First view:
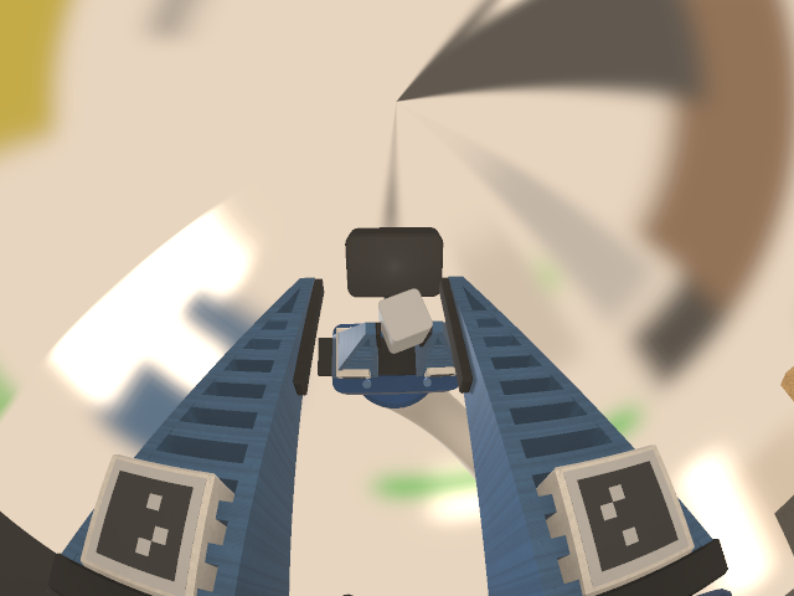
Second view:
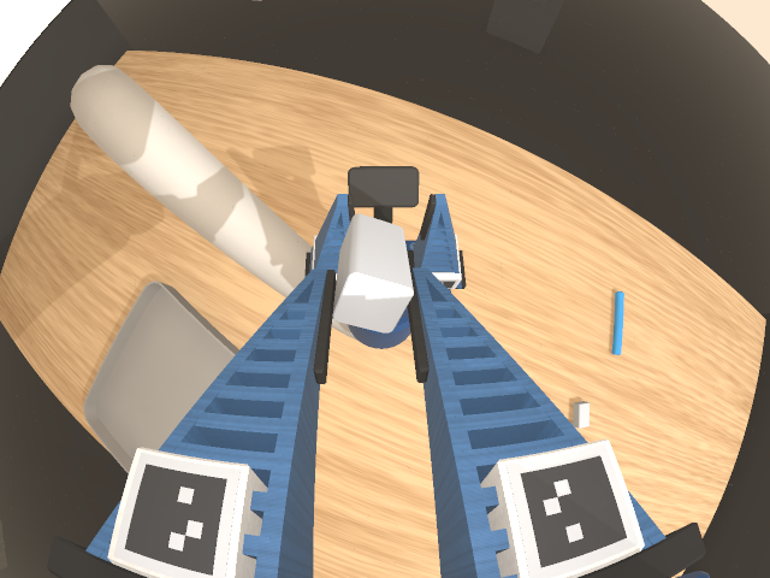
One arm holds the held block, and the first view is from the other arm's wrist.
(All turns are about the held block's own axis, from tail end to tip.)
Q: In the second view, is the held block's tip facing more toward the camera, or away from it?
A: away

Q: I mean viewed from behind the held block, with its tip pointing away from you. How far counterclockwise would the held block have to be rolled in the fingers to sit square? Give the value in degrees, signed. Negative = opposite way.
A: 20

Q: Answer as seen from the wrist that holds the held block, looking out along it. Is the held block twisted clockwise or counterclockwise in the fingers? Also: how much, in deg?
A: clockwise, 20°
